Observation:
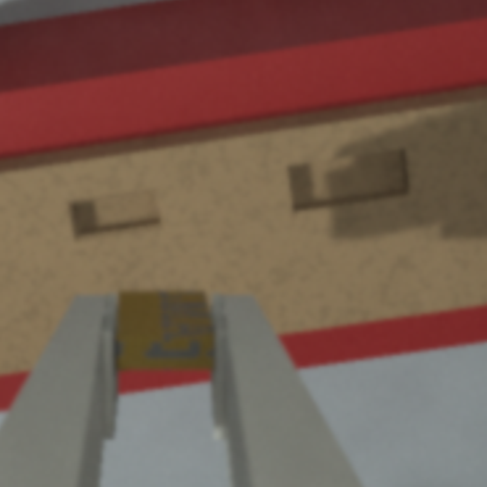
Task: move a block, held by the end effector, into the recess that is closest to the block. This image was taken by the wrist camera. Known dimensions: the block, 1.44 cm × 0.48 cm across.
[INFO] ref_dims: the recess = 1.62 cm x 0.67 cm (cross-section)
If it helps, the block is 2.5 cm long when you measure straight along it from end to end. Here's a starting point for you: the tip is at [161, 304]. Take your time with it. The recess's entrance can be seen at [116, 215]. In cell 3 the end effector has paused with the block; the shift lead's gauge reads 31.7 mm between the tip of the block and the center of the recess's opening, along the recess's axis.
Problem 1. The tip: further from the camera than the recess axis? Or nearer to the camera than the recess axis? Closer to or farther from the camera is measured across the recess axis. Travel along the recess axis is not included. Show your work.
Tip at [161, 304], recess at [116, 215]
Gap along the axis ≈ 31.7 mm
Pushed straight in, it lands at [162, 240]
Its miss has a component of 22.2 px further from the camera
Scale that way ≈ 4.88 px/mm
Offset = 22.2 / 4.88 = 4.5 mm
Final answer: further
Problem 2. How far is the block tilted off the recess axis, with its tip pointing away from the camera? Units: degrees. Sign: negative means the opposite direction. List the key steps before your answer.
Tip at [161, 304]
20 mm back along its center line: [165, 344]
If it were straight, that would be at [161, 356]
The difference has a component of 12.1 px nearer to the camera
At about 6.21 px/mm, that's 12.1 / 6.21 = 1.9 mm
Its back end leans asin(1.9 / 20) = 5° that way, so its tip points further from the camera
Final answer: 5
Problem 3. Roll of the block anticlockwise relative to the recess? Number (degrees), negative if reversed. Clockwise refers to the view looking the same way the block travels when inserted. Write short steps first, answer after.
Across its tip, its midline runs from [118, 304] to [204, 303]
Matched to the recess, that would run from [119, 310] to [204, 297]
So it's rolled about 9° clockwise
Final answer: -9
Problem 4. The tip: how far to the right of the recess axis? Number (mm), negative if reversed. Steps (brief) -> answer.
Tip at [161, 304], recess at [116, 215]
Gap along the axis ≈ 31.7 mm
Pushed straight in, it lands at [162, 240]
Its miss has a component of 46.9 px to the right
Scale that way ≈ 5.14 px/mm
Offset = 46.9 / 5.14 = 9.1 mm
Final answer: 9.1
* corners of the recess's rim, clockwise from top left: [72, 205], [155, 192], [160, 225], [78, 237]
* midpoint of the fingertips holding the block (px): [164, 342]
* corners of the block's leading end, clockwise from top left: [118, 290], [204, 289], [204, 317], [118, 318]
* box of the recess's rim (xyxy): [72, 192, 160, 237]
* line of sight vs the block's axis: 17°
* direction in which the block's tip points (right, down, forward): [-0.03, -0.14, 0.99]
